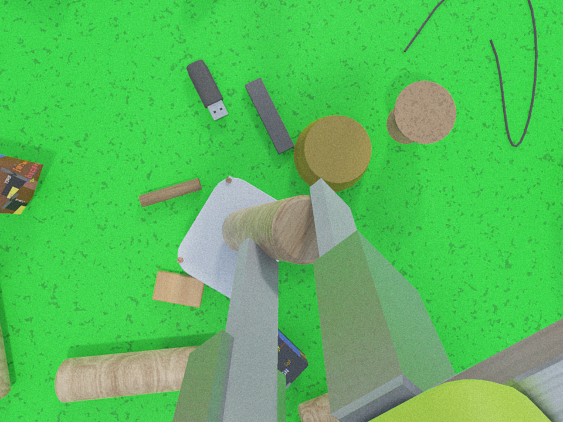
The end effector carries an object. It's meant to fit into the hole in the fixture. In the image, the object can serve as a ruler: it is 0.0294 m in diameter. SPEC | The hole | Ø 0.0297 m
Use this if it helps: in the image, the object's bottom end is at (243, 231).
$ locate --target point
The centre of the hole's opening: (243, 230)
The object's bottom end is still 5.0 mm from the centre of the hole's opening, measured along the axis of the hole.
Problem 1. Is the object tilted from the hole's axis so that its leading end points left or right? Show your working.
Leading end at (243, 231)
50 mm back along its center line: (264, 230)
If it were straight, that would be at (240, 233)
The difference has a component of 24.1 px right
At about 1.81 px/mm, that's 24.1 / 1.81 = 13.3 mm
Its tail end leans asin(13.3 / 50) = 15° that way, so its leading end points left
=> Left
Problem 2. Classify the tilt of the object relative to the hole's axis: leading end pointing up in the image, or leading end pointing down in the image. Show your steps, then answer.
Leading end at (243, 231)
50 mm back along its center line: (264, 230)
If it were straight, that would be at (240, 233)
The difference has a component of 3.1 px up in the image
At about 1.81 px/mm, that's 3.1 / 1.81 = 1.7 mm
Its tail end leans asin(1.7 / 50) = 2° that way, so its leading end points down in the image
=> Down
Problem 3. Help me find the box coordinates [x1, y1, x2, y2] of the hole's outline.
[222, 209, 265, 252]
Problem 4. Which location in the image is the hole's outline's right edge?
(265, 230)
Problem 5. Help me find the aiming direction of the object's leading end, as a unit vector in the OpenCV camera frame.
[-0.33, 0.05, 0.94]
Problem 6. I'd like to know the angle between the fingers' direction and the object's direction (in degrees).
37°
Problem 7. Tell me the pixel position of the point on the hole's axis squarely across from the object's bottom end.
(243, 231)
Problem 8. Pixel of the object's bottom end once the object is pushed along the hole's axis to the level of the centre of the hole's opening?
(243, 230)
